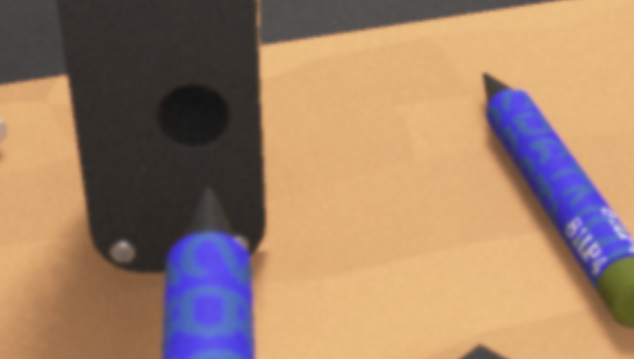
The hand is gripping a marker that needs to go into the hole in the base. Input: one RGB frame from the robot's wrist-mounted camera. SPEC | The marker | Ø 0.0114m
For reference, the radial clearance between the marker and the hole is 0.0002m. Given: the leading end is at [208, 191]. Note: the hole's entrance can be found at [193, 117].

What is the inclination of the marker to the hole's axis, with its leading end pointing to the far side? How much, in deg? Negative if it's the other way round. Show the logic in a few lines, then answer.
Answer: If it were straight, the marker would be seen about 33° from end-on
It's seen about 34° from end-on
Its tail end leans 34 - 33 = 1° to the far side, so its leading end points to the near side
So: -1

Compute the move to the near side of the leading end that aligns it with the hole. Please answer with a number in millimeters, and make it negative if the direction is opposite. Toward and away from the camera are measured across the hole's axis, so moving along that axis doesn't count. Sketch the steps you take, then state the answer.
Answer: Leading end at [208, 191], hole at [193, 117]
Gap along the axis ≈ 28.9 mm
Pushed straight in, it lands at [206, 93]
Its miss has a component of 23.8 px to the near side
Scale that way ≈ 5.35 px/mm
Offset = 23.8 / 5.35 = 4.4 mm
So: -4.4

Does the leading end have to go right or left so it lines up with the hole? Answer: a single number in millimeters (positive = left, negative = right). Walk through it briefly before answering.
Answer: Leading end at [208, 191], hole at [193, 117]
Gap along the axis ≈ 28.9 mm
Pushed straight in, it lands at [206, 93]
Its miss has a component of 13.9 px right
Scale that way ≈ 6.1 px/mm
Offset = 13.9 / 6.1 = 2.3 mm
So: 2.3

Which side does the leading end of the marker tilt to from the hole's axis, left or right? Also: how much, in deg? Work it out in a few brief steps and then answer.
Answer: Leading end at [208, 191]
30 mm back along its center line: [208, 324]
If it were straight, that would be at [210, 322]
The difference has a component of 2.0 px left
At about 8.0 px/mm, that's 2.0 / 8.0 = 0.2 mm
Its tail end leans asin(0.2 / 30) = 0° that way
So: 0°

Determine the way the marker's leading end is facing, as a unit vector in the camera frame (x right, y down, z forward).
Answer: [0.00, -0.59, 0.81]
